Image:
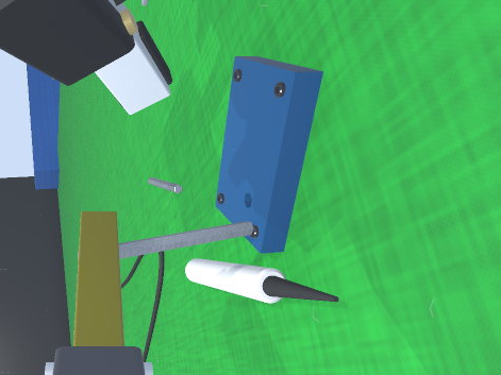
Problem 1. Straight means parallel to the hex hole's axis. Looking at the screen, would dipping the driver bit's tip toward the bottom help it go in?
Yes
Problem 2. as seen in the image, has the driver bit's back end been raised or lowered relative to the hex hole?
it's been lowered.
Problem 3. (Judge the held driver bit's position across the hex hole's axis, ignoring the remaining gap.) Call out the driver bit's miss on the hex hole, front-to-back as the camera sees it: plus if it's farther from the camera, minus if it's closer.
-3.7 mm
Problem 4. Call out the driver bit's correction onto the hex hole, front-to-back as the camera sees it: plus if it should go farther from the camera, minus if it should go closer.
+3.7 mm
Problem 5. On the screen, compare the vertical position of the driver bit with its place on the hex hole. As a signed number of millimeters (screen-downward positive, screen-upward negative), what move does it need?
-9.4 mm
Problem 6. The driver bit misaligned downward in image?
Yes
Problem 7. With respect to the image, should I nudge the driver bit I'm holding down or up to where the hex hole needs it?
up
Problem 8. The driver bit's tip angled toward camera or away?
away
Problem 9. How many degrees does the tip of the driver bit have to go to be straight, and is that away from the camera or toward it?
10°, toward the camera
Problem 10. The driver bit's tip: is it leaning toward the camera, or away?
away
